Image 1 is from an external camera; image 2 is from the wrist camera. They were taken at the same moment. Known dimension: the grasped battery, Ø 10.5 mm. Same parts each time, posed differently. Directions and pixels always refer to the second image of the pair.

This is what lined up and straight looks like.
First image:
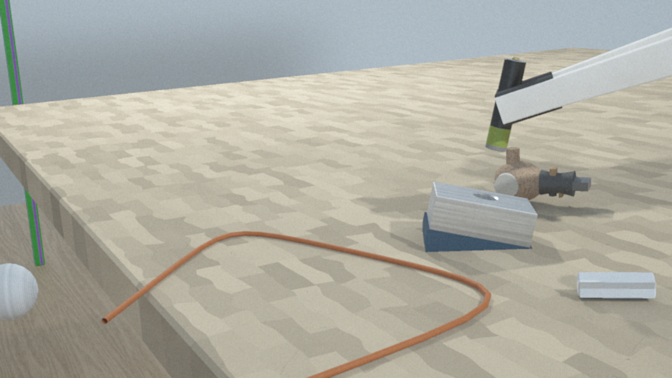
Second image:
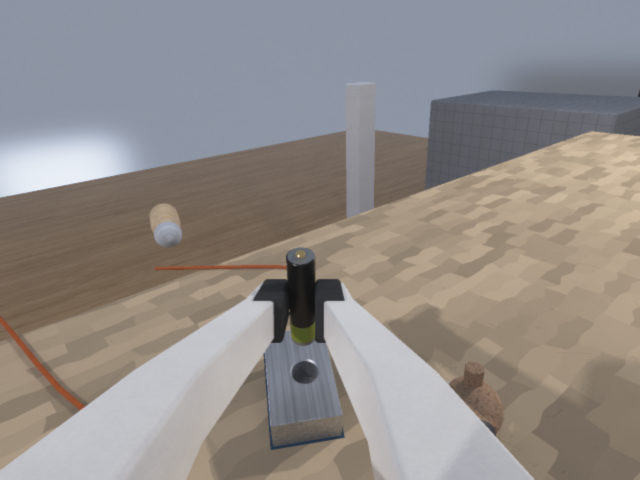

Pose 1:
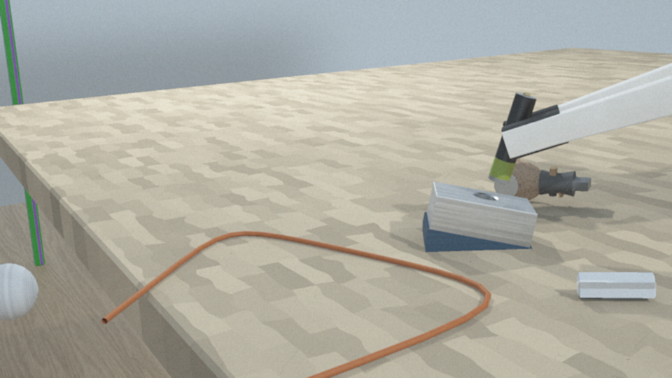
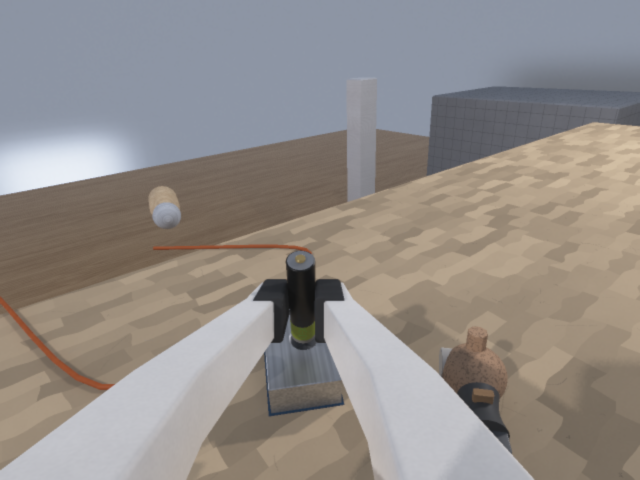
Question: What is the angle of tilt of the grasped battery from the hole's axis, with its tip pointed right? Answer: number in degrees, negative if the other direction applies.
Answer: 0

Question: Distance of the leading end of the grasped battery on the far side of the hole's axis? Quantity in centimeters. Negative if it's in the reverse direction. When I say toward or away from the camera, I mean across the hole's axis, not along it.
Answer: -0.46

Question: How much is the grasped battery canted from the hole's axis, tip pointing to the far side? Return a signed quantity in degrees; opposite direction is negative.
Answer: 5
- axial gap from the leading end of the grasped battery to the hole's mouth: 0.88 cm

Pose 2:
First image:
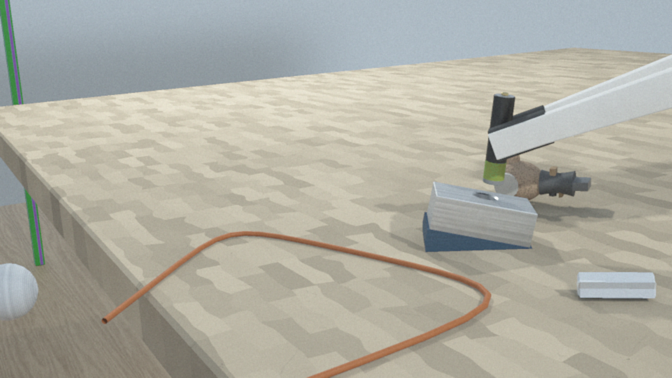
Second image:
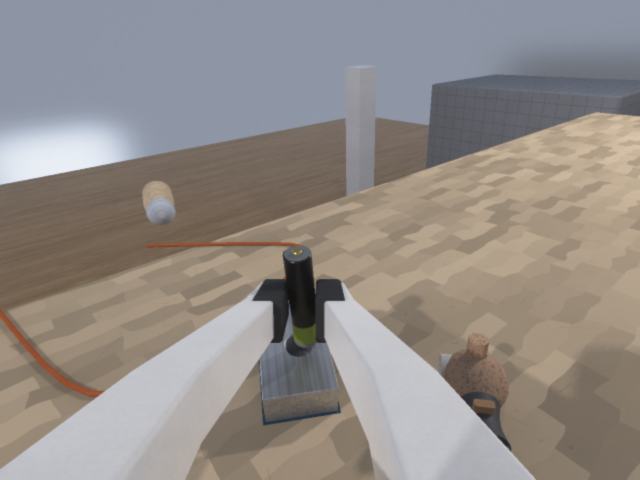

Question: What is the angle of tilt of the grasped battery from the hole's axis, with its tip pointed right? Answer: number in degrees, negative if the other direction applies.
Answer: 3

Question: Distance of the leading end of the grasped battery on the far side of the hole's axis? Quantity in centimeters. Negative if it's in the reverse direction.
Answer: -0.25

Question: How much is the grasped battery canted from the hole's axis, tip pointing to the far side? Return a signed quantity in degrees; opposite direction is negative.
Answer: -5
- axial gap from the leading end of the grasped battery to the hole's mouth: 0.68 cm
